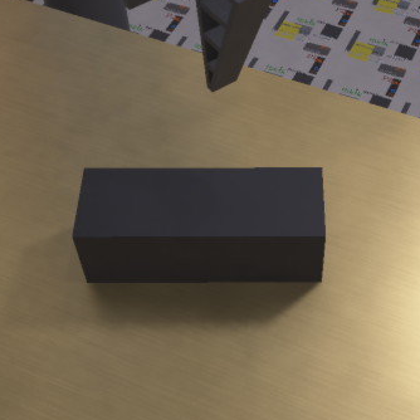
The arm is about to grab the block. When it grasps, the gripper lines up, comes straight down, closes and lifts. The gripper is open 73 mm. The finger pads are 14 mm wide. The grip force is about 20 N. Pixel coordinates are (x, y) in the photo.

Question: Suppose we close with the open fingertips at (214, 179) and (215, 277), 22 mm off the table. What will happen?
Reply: It's held firmly, and lifts cleanly.
